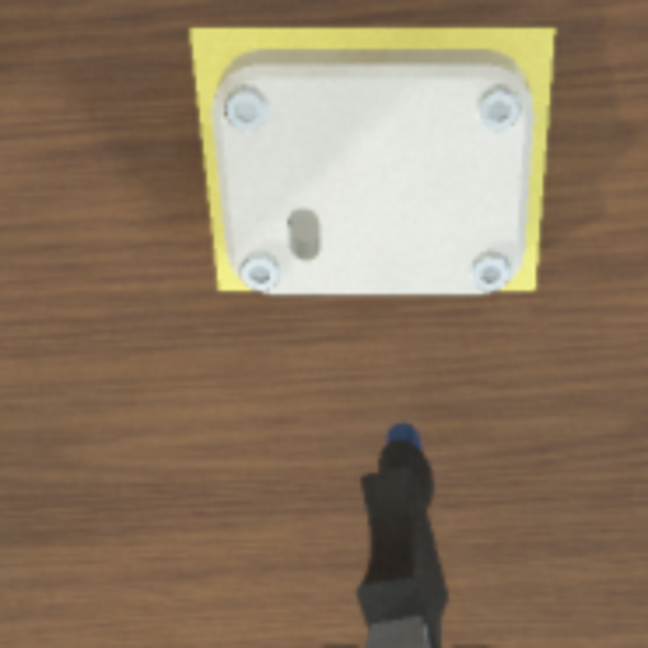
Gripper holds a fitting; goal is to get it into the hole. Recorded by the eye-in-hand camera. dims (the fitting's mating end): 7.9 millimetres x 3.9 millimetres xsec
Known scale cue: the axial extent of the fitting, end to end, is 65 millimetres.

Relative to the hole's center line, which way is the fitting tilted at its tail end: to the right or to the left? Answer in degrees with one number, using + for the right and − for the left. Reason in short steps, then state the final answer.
Leading end at [406, 447]
30 mm back along its center line: [406, 619]
If it were straight, that would be at [406, 617]
The difference has a component of 0.4 px to the right
At about 9.45 px/mm, that's 0.4 / 9.45 = 0.0 mm
Its tail end leans asin(0.0 / 30) = 0° that way
So: 0
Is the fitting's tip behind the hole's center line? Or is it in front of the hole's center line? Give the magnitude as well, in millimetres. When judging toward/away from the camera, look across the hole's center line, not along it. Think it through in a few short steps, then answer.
Leading end at [406, 447], hole at [304, 234]
Gap along the axis ≈ 59.5 mm
Pushed straight in, it lands at [406, 218]
Its miss has a component of 23.6 px toward the viewer
Scale that way ≈ 5.92 px/mm
Offset = 23.6 / 5.92 = 4.0 mm
So: In front, 4.0 mm
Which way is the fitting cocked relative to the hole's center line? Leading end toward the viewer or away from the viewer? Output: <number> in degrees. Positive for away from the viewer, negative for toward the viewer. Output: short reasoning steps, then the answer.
If it were straight, the fitting would be seen about 36° from end-on
It's seen about 37° from end-on
Its tail end leans 37 - 36 = 1° away from the viewer, so its leading end points toward the viewer
So: -1
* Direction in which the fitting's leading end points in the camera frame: [0.00, -0.69, 0.72]
